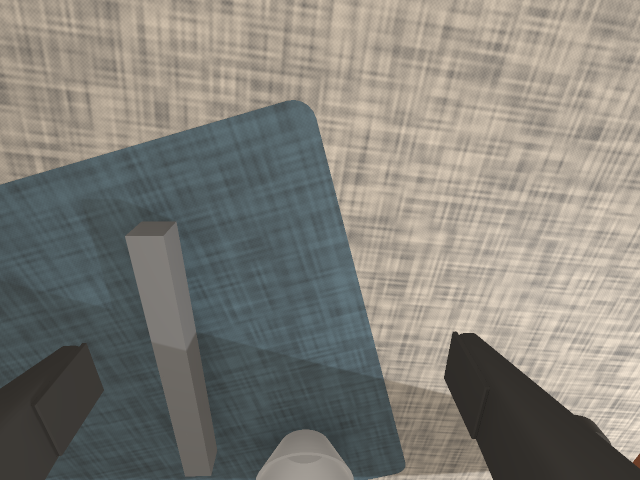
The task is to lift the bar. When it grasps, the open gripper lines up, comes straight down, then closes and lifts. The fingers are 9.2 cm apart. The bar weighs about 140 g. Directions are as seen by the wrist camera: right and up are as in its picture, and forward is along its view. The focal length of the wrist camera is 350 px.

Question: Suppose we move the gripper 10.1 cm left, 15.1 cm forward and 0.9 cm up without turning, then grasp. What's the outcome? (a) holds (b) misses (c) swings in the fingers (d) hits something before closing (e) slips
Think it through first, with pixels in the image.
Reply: Open fingertips: [90, 273] and [224, 270]
Their height above the table: 2.1 cm
Way in: clear.
The fingers overlap it by 0.4 cm from their tips.
Width at the pads: 2.4 cm
Once gripped, the pads press on it head-on.
Weight: about 140 g
Center of mass: [181, 367], 9.6 cm horizontally from the middle of where it's gripped
The pads can hold that.
Answer: a

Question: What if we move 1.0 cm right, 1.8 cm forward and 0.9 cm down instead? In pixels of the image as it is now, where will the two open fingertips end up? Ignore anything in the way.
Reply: [164, 373] and [457, 363]

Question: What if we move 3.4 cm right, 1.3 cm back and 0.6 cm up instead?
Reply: [210, 359] and [615, 345]

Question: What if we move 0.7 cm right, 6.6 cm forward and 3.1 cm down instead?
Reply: [206, 382] and [410, 375]

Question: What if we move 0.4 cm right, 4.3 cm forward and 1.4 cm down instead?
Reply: [180, 361] and [418, 353]

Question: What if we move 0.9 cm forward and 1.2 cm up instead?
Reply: [116, 313] and [436, 303]

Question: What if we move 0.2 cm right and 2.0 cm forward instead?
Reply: [143, 343] and [431, 334]

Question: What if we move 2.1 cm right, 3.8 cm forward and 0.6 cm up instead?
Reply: [220, 312] and [467, 305]

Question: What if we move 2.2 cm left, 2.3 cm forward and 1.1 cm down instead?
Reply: [75, 374] and [357, 364]
